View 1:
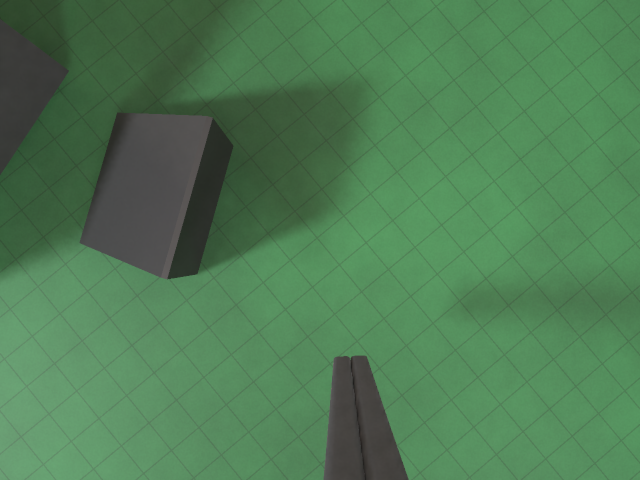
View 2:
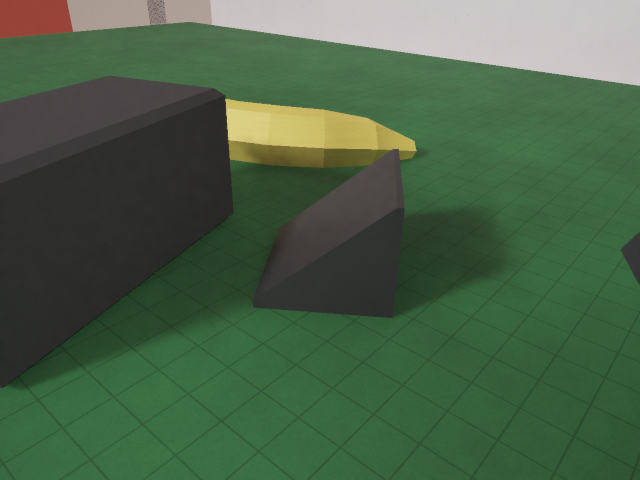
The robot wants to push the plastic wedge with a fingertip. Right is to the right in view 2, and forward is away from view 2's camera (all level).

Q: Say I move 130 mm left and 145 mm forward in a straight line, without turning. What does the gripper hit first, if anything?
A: The plastic wedge
